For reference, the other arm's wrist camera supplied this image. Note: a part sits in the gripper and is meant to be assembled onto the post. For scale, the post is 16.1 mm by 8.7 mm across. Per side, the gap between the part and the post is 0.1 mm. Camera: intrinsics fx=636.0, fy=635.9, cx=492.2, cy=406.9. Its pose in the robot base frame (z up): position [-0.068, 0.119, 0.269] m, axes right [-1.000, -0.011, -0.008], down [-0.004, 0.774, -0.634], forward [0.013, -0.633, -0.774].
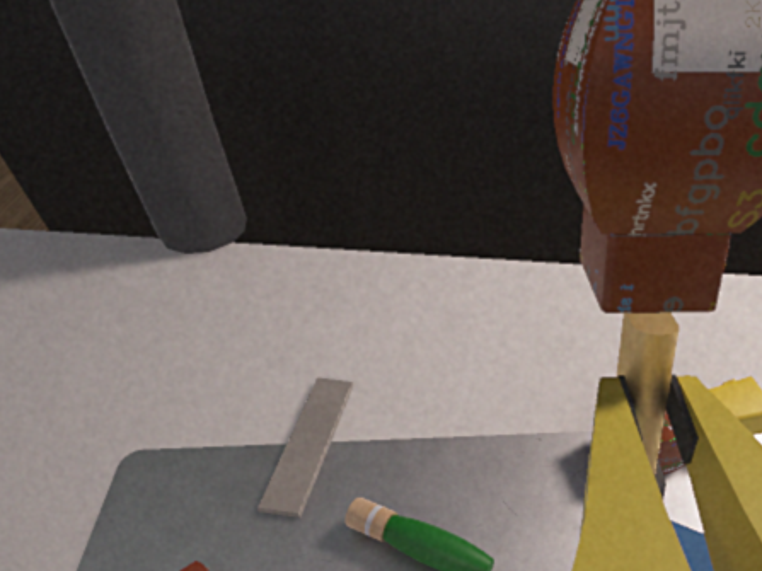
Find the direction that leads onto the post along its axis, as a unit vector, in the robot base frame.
[0.00, 0.32, -0.95]
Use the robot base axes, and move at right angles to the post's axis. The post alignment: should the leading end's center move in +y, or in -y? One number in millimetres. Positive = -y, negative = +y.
+7.3
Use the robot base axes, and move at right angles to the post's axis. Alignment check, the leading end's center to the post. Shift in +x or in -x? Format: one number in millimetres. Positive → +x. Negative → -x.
-4.3
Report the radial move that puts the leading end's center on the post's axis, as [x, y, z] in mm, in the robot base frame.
[-4.3, -7.3, -2.4]
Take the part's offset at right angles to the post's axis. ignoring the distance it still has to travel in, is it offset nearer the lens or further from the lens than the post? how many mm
nearer the lens, 8.5 mm
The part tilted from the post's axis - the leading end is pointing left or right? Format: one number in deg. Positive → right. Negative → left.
0
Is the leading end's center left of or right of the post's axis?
left
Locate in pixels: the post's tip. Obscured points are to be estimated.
[650, 316]
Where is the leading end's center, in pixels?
[641, 283]
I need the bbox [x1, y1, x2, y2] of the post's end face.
[624, 300, 679, 334]
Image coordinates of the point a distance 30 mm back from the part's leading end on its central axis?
[665, 94]
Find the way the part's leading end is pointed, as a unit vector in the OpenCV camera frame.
[0.01, 0.85, 0.53]
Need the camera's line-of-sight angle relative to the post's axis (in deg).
67°
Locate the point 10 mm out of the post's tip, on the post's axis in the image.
[657, 266]
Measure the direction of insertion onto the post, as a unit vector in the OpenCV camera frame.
[0.00, 0.85, 0.53]
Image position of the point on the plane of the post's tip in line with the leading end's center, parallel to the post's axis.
[635, 333]
